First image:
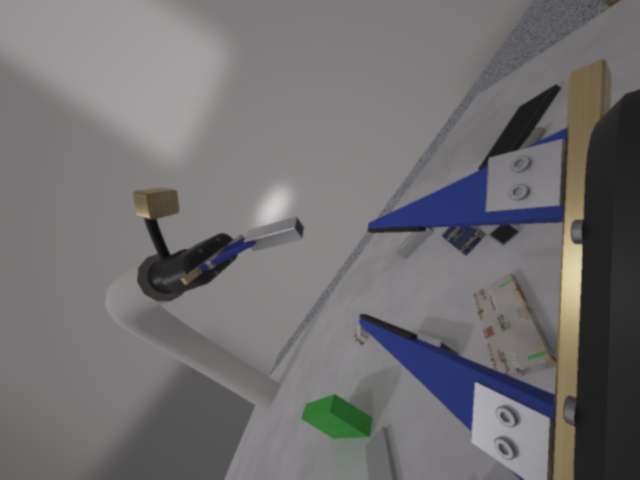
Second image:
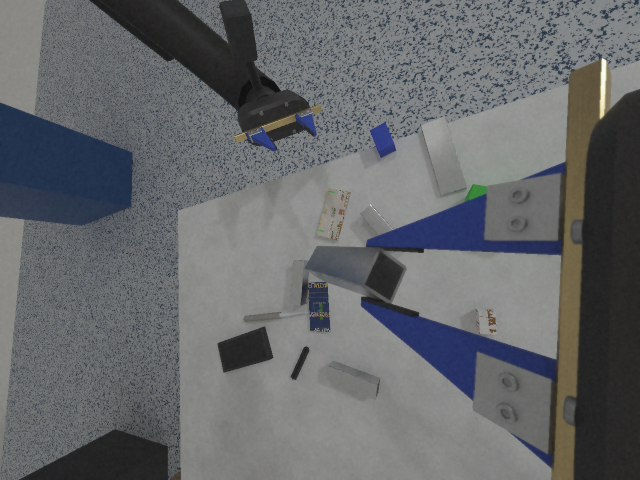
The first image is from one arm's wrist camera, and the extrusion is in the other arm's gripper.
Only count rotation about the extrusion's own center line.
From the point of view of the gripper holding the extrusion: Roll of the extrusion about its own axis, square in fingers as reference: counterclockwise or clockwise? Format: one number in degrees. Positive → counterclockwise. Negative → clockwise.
-24.7

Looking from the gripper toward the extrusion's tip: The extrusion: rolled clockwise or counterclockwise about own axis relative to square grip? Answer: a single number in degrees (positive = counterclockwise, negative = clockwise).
-24.7

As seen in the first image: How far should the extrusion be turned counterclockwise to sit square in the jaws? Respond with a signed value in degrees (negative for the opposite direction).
-24.7

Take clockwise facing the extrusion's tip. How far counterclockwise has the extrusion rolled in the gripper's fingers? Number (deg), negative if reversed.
+24.7
